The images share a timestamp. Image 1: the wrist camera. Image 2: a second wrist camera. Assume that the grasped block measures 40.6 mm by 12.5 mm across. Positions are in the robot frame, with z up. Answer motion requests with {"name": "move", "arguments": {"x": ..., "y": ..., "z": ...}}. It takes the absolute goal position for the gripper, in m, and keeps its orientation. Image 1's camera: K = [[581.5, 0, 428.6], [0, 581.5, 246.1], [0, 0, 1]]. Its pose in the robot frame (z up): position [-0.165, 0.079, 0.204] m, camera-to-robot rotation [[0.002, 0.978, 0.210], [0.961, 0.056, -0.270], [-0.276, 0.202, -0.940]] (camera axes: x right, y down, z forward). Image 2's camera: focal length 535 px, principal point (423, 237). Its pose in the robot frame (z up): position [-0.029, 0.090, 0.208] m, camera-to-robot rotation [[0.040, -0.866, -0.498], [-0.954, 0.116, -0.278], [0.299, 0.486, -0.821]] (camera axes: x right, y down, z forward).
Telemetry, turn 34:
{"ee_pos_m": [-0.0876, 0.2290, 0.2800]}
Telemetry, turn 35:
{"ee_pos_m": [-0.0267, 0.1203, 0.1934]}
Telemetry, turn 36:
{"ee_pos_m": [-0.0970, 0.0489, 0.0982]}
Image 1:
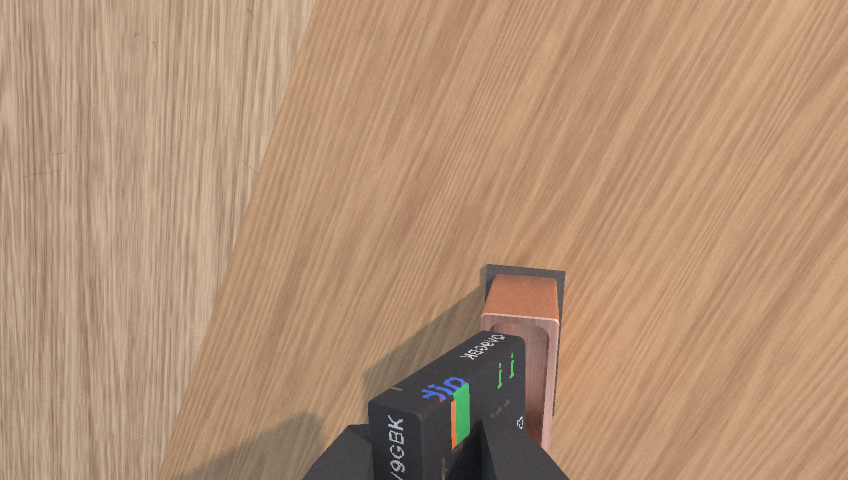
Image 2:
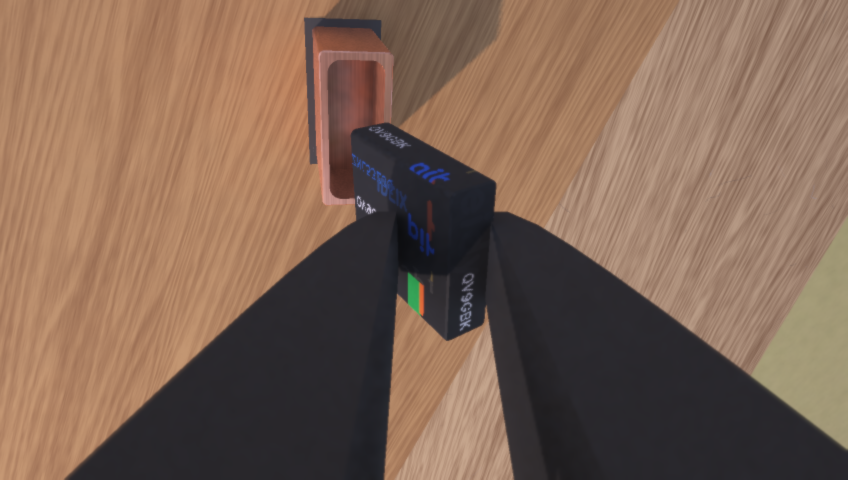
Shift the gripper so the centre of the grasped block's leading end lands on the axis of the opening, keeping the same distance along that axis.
{"name": "move", "arguments": {"x": -0.0880, "y": 0.0508, "z": 0.0980}}
